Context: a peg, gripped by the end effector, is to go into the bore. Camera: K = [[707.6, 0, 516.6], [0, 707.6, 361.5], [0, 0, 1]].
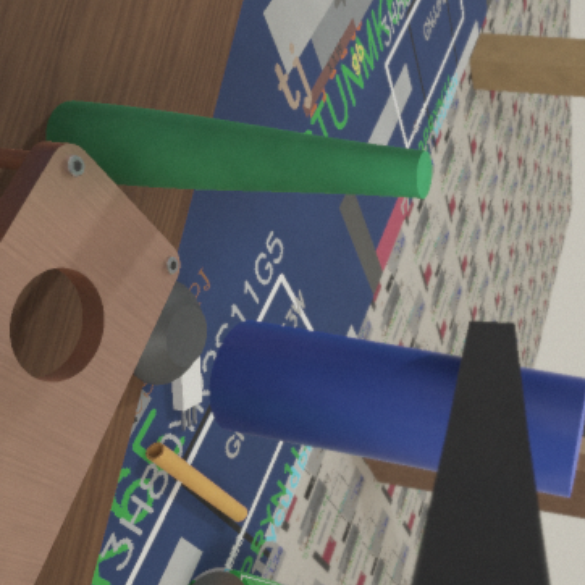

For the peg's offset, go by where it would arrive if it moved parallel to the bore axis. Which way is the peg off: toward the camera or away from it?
Away from the camera, 3.1 mm.
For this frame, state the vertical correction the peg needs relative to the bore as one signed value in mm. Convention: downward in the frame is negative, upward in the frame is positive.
+5.4 mm
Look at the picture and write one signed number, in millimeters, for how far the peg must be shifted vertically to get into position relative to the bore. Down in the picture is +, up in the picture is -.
-5.4 mm
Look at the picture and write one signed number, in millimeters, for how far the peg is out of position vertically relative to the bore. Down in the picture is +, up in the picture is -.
+5.4 mm
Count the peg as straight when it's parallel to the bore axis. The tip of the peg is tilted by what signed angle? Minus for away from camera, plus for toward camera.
+2°
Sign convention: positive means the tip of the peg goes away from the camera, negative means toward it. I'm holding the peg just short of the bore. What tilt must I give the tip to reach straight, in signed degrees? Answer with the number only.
2
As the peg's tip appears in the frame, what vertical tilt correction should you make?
Tip tilted down
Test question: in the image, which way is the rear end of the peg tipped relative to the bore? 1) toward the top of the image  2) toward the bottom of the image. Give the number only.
2
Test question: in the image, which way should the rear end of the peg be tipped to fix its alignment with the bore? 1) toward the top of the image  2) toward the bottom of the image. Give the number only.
1
